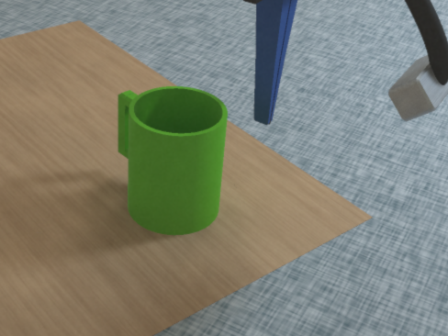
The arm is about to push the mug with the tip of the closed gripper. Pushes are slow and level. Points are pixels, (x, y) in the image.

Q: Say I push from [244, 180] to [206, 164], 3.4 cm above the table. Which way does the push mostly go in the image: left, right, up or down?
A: left

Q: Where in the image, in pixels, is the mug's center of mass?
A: [170, 162]

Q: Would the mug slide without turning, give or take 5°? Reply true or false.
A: false
